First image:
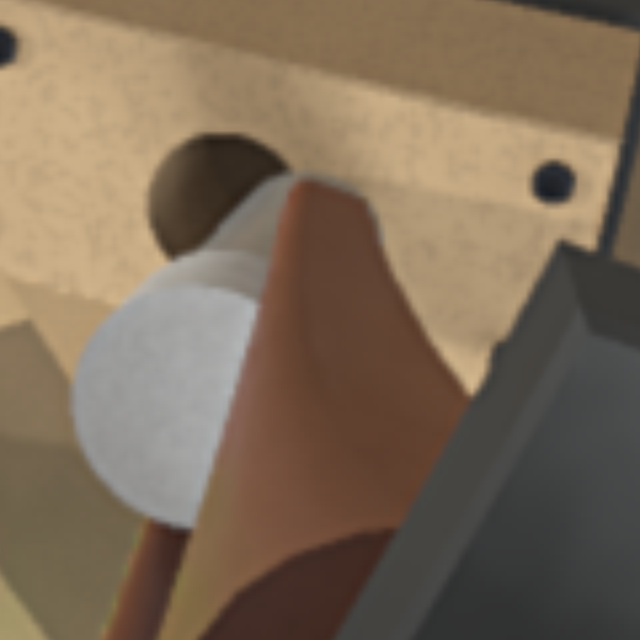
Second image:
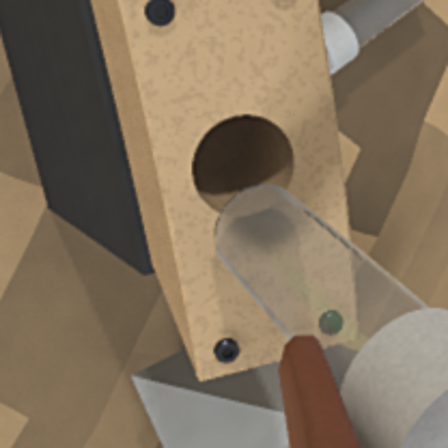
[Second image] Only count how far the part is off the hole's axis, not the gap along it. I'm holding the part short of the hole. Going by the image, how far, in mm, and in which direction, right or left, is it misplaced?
2.1 mm, right
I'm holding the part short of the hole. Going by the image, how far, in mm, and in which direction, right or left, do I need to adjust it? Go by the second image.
2.1 mm, left
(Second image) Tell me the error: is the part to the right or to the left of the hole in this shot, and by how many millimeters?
To the right, 2.1 millimeters
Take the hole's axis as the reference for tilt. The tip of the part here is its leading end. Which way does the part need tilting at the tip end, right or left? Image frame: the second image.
Right
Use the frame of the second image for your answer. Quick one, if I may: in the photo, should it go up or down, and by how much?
Up, 9.1 mm
